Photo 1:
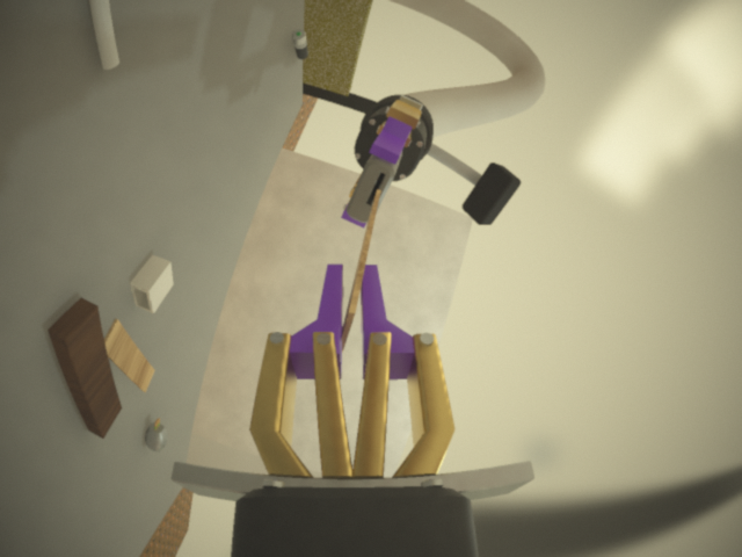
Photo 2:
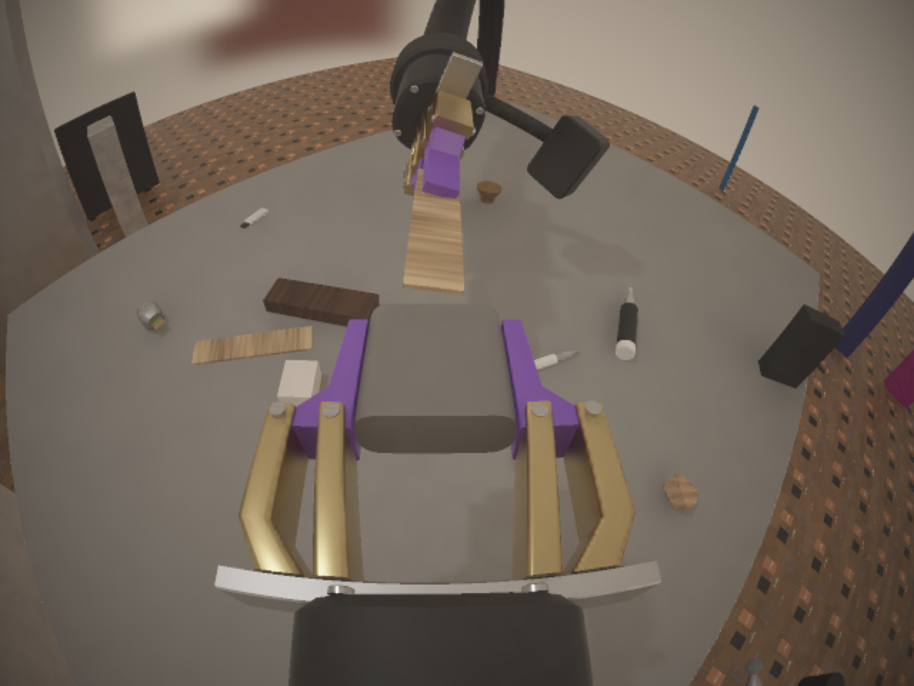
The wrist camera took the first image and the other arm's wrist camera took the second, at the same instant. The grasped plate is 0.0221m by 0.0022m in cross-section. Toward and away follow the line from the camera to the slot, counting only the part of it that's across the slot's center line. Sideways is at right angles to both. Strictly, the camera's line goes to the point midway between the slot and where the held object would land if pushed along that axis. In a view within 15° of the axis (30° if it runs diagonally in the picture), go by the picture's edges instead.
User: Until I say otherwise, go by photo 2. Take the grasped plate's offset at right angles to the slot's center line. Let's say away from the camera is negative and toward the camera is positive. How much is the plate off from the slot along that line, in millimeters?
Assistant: +3.6 mm
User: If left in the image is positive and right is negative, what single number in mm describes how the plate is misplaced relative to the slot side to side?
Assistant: +5.1 mm
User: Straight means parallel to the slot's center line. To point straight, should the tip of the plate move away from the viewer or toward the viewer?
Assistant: toward
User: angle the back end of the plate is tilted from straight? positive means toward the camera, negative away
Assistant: +4.2°
